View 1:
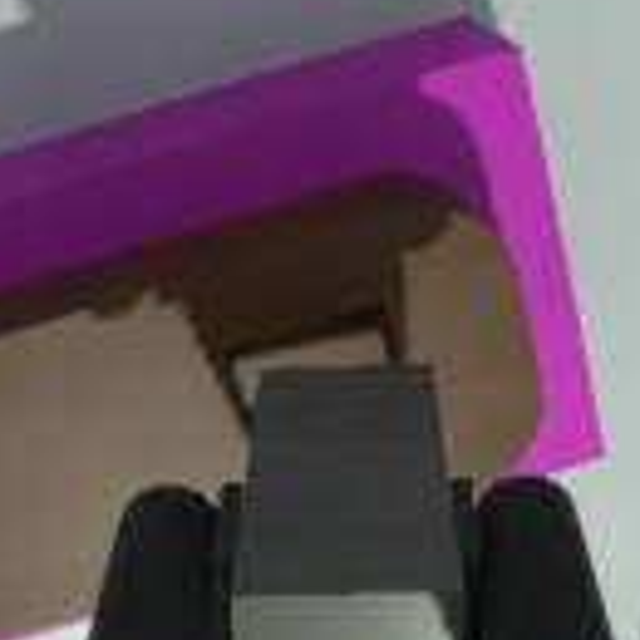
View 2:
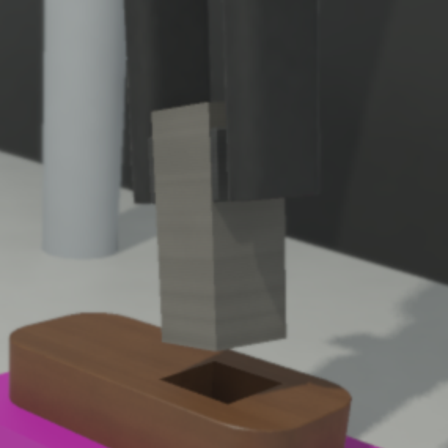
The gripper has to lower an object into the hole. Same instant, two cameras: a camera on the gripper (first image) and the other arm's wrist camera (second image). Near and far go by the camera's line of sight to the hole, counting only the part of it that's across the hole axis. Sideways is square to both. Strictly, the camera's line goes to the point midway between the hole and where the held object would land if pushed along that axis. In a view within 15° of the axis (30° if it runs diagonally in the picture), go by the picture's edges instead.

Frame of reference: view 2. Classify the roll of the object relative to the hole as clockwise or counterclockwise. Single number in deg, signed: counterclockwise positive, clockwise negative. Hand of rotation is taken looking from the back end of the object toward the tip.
-12

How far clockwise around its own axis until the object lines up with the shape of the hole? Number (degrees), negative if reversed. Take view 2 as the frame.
-12

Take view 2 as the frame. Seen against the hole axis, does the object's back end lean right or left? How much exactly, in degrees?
Left, 7 degrees

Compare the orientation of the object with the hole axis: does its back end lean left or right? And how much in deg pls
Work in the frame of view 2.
Left, 7 degrees

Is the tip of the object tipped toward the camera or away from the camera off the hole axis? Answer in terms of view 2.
Toward

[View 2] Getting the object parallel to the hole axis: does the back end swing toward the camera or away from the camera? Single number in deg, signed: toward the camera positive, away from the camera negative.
8

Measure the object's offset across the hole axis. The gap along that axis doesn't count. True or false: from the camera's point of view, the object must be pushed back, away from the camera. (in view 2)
True

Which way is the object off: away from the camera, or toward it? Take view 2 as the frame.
toward
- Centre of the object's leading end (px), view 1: (348, 444)
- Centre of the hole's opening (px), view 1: (324, 400)
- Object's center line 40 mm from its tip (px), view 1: (349, 631)
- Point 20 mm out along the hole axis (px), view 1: (356, 472)
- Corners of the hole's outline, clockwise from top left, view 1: (222, 351), (383, 301), (420, 446), (266, 494)
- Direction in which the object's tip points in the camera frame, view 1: [0.03, -0.35, 0.94]
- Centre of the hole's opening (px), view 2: (220, 381)
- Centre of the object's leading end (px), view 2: (223, 340)
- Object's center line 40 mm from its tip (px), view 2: (217, 152)
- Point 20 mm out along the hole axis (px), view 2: (228, 295)
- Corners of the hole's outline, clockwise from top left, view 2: (158, 379), (214, 360), (283, 383), (227, 404)
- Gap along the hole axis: 1.02 cm
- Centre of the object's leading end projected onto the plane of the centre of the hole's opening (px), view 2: (219, 383)
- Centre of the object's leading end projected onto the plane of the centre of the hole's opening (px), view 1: (332, 408)
